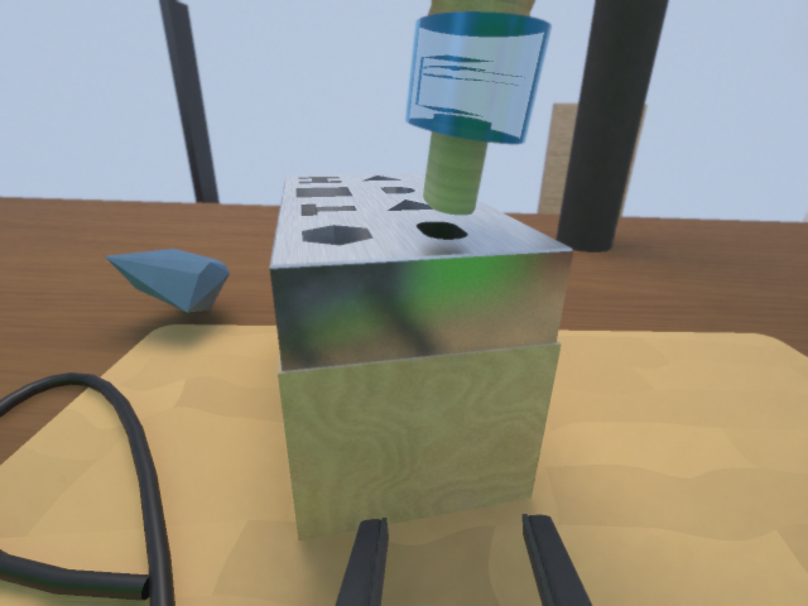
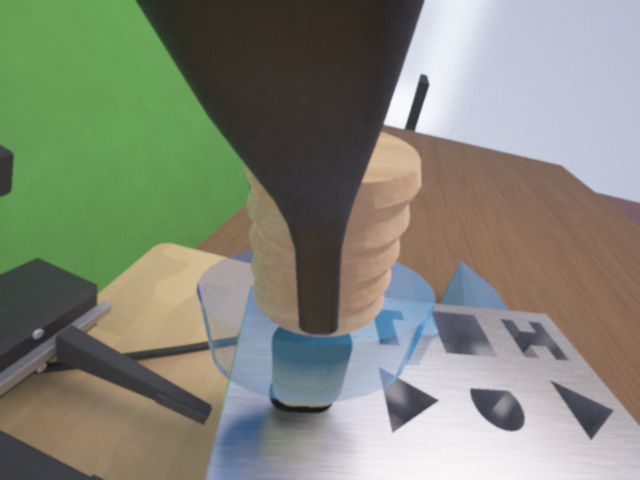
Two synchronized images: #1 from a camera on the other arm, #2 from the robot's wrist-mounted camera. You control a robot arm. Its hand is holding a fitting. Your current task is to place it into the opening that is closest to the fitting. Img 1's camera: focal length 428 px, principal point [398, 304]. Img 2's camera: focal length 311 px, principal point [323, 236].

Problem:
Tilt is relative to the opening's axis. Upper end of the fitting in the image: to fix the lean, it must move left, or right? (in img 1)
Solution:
left
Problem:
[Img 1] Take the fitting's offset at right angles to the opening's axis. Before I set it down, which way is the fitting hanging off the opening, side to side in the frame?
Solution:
Right
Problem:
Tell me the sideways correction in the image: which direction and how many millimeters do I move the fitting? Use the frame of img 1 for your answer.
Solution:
Left, 2 mm
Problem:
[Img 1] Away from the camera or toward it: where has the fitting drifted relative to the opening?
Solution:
Away from it
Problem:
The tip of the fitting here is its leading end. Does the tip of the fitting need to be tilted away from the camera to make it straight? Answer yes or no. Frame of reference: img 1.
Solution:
no
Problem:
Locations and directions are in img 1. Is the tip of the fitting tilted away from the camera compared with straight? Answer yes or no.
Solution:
yes
